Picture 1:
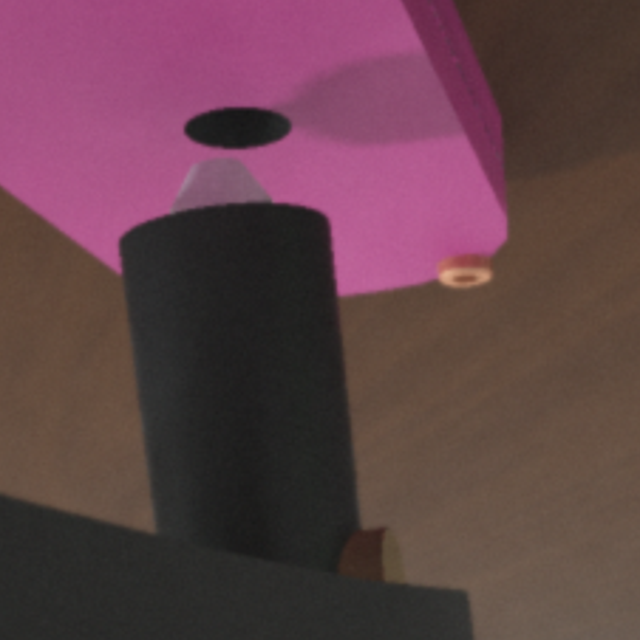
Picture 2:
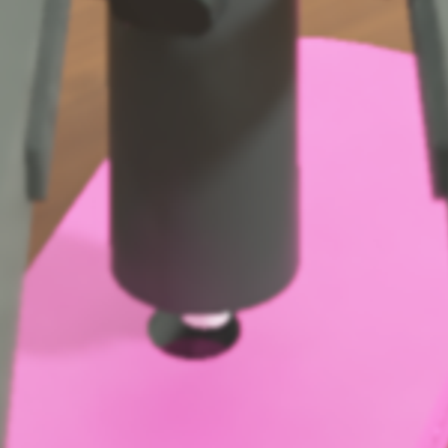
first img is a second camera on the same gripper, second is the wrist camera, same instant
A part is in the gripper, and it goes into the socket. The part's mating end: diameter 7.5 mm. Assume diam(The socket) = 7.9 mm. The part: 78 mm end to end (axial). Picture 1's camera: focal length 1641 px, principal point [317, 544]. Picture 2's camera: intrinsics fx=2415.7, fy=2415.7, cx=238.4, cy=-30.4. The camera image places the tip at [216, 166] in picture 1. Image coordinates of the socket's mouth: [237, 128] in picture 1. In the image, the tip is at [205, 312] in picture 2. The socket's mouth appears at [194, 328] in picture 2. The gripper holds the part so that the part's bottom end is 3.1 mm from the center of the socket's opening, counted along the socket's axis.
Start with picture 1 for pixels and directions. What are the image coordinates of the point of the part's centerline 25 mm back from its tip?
[256, 510]
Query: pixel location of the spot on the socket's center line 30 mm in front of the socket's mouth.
[255, 536]
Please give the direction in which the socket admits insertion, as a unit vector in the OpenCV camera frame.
[-0.05, -0.99, 0.14]
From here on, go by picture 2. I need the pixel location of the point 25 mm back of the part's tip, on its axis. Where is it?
[203, 39]
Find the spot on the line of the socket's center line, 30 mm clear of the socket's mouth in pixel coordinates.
[199, 22]
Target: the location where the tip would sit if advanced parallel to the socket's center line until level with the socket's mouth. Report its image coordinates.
[204, 341]
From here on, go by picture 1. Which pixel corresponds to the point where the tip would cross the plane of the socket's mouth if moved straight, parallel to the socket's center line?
[215, 125]
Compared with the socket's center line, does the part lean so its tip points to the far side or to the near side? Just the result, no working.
near side
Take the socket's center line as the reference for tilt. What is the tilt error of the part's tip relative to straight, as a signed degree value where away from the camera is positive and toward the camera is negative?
-3°
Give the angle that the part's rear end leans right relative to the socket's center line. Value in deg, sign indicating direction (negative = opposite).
+4
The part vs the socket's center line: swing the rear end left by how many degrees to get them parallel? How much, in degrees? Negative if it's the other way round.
+4
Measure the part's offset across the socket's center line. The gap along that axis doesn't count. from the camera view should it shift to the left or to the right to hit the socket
to the right
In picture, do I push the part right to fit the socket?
Yes
